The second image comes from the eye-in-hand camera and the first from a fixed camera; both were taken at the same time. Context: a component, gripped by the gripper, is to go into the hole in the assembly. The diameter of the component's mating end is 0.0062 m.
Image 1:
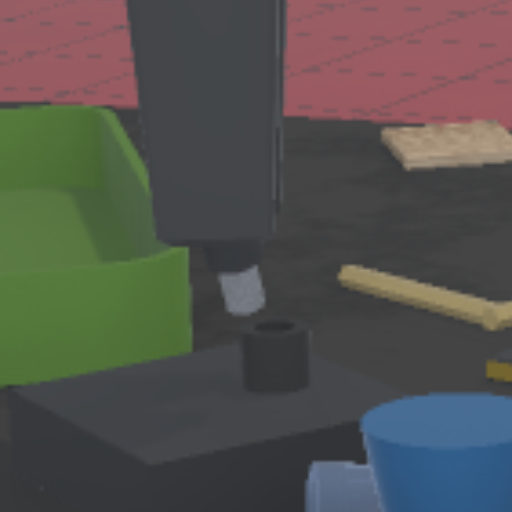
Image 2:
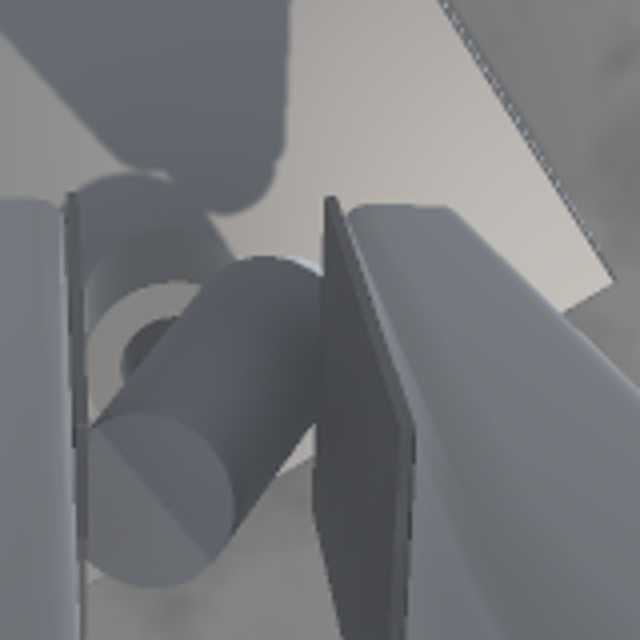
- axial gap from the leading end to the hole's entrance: 1.9 mm
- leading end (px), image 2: (292, 307)
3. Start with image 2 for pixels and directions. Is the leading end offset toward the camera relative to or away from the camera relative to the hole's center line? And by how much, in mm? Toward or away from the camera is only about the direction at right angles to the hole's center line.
toward, 3.3 mm
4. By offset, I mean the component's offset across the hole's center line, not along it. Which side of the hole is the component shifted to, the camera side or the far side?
The camera side, 3.3 mm.
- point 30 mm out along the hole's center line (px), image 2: (206, 605)
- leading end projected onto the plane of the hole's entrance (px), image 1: (246, 316)
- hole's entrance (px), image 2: (175, 368)
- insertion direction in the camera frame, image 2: [0.03, -0.24, 0.97]
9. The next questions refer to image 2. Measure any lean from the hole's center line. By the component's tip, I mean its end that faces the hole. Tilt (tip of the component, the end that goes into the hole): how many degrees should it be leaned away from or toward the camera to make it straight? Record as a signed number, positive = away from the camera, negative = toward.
-11.7°
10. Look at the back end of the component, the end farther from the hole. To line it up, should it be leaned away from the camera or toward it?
Away
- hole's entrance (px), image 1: (274, 326)
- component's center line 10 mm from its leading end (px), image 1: (233, 251)
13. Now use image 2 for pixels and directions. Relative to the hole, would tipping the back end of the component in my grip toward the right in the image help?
Yes
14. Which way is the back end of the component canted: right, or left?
It's canted left.
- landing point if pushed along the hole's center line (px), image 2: (290, 295)
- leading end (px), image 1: (246, 305)
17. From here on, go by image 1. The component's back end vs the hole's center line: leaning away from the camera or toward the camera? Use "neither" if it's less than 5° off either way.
toward
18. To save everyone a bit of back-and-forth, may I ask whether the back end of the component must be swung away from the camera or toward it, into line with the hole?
Away
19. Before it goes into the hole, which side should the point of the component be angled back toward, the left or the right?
It should be angled back toward the left.
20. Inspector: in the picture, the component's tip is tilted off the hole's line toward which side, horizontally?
Right
